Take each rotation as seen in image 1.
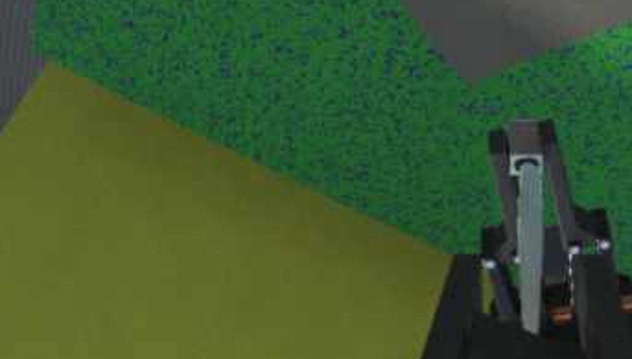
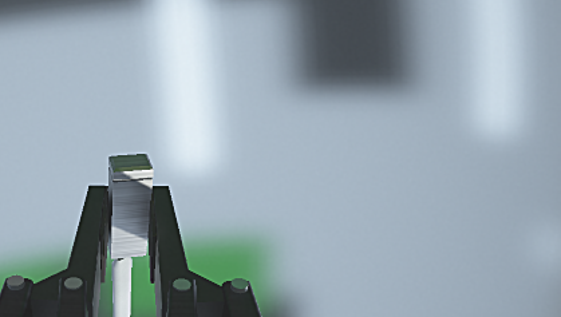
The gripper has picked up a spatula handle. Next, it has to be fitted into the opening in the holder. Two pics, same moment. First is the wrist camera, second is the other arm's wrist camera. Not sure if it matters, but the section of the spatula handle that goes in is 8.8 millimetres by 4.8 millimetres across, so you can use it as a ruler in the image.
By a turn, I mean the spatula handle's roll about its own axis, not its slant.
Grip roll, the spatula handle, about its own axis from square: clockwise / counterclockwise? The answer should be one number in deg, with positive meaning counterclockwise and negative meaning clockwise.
-25
